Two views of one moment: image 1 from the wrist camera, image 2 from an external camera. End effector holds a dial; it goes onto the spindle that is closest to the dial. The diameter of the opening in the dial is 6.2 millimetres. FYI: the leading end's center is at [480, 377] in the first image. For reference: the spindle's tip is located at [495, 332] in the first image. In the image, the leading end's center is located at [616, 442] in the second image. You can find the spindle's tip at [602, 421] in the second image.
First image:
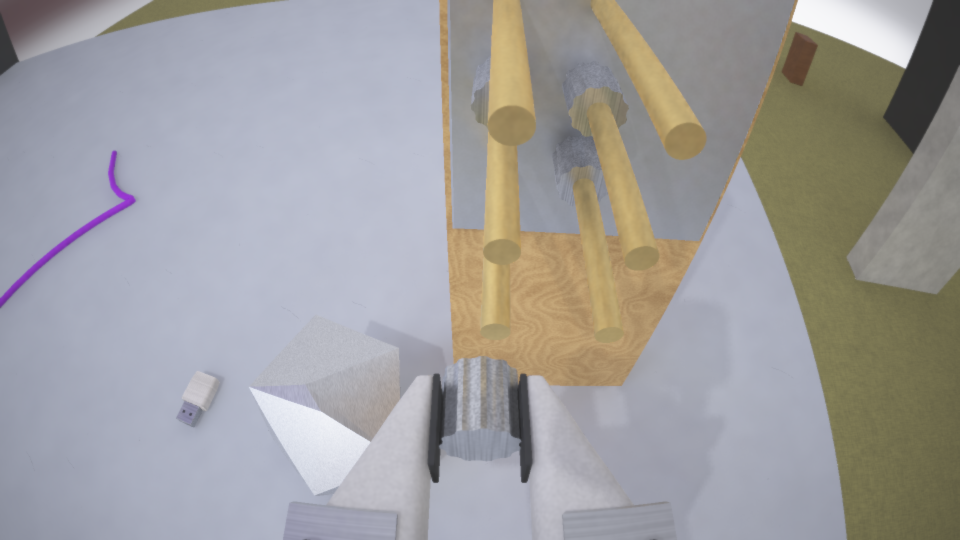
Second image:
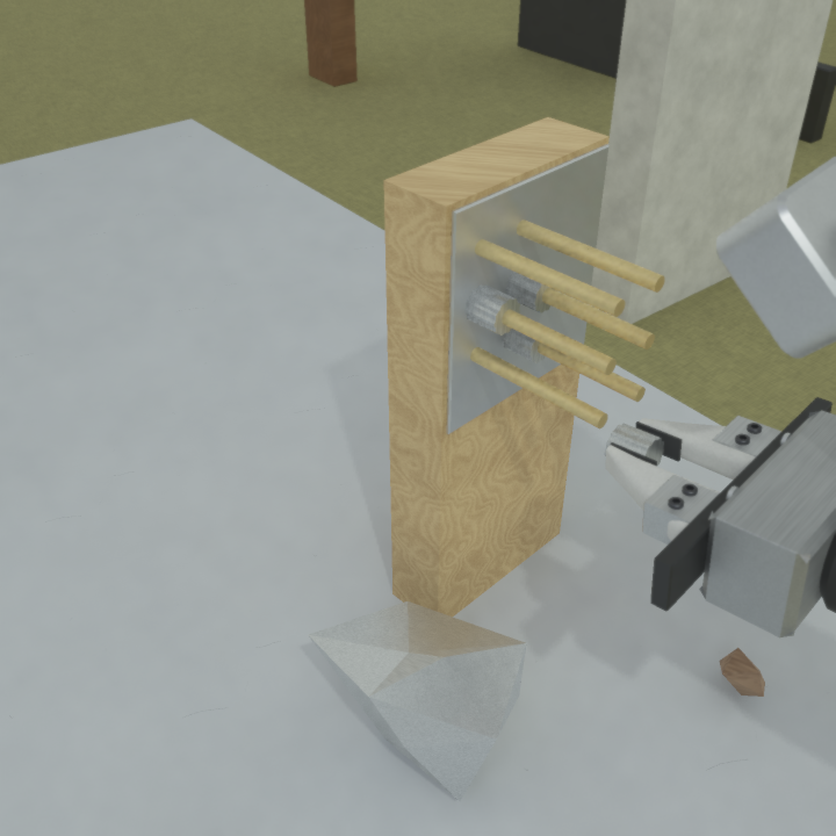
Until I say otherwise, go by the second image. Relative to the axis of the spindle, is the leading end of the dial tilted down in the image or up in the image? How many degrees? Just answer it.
Down, 5 deg

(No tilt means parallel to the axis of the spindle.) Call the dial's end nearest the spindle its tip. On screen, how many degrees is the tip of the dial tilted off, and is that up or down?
5°, down
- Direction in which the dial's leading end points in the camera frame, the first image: [0.00, -0.70, 0.71]
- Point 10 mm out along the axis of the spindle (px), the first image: [494, 378]
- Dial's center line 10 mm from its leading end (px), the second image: [641, 453]
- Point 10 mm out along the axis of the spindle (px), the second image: [626, 433]
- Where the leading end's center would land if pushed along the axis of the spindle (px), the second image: [597, 432]
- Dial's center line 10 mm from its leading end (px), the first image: [480, 424]
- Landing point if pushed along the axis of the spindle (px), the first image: [481, 341]

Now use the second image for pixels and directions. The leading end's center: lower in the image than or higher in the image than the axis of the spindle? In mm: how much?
Lower, 4.4 mm

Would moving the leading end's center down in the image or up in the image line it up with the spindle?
Up
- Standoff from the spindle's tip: 8.1 mm

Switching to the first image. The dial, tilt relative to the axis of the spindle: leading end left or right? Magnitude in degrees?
Left, 2 deg

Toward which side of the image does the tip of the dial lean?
Left

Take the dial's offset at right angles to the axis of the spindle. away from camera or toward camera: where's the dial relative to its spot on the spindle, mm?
away from camera, 3.6 mm

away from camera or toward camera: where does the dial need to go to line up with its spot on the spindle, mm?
toward camera, 3.6 mm
